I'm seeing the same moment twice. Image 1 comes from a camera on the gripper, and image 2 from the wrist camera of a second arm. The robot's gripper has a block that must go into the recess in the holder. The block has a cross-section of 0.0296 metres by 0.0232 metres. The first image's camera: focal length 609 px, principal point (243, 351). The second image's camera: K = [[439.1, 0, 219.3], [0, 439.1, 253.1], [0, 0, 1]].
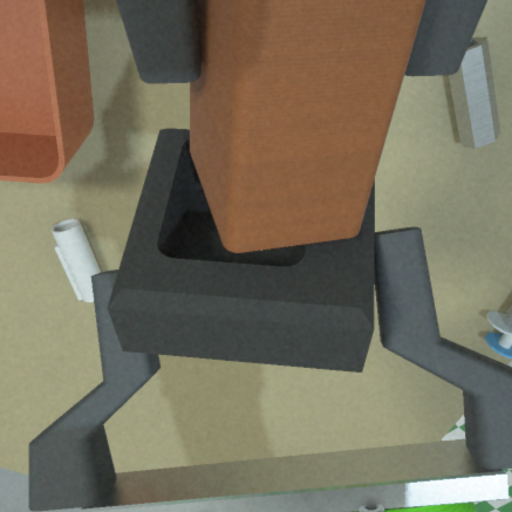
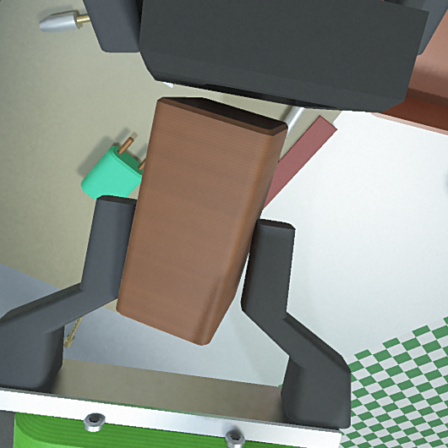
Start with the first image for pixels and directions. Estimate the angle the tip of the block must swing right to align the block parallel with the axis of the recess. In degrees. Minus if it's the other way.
5

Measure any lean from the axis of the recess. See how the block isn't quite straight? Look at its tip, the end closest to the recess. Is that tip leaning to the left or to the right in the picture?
Left

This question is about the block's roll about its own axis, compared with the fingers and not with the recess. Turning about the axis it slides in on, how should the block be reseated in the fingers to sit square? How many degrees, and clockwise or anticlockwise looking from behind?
15 degrees clockwise

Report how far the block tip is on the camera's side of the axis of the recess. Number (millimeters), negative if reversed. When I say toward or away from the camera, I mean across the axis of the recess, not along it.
3.3

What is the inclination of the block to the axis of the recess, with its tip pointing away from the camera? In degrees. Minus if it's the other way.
-5

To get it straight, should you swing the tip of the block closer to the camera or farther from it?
farther

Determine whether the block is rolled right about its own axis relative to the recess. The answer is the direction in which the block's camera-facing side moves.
yes
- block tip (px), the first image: (269, 191)
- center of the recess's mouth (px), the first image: (239, 195)
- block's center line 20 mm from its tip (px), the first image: (284, 82)
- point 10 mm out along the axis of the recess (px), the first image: (237, 151)
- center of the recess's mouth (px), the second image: (258, 96)
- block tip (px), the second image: (231, 111)
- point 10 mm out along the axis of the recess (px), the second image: (250, 143)
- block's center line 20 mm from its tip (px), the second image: (207, 199)
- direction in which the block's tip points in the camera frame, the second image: [0.26, -0.89, -0.38]
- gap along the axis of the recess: 4.0 mm
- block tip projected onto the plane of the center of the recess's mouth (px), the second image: (234, 91)
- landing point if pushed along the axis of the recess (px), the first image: (269, 208)

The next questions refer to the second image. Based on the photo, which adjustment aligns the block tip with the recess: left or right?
right
